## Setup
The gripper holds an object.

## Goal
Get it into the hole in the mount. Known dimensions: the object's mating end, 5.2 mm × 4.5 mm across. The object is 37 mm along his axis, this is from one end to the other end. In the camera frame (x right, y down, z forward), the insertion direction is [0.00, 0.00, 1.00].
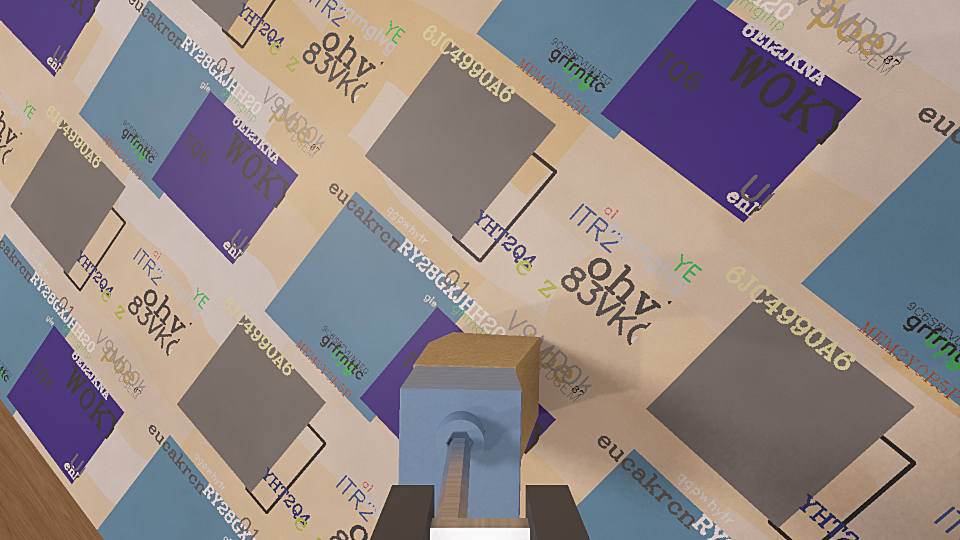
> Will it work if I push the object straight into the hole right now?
Yes. It's lined up and straight, so slide it straight in.
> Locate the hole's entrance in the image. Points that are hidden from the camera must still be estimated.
(460, 444)
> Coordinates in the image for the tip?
(459, 447)
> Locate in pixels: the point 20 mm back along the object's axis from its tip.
(454, 491)
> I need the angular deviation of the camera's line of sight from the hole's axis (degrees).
21
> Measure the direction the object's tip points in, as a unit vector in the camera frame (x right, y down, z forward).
[0.00, 0.00, 1.00]
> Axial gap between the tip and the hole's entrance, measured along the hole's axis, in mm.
2 mm
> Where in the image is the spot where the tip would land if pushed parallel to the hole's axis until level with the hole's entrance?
(459, 444)
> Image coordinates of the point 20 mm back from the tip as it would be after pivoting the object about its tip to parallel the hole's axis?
(454, 491)
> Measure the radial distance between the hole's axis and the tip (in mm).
0
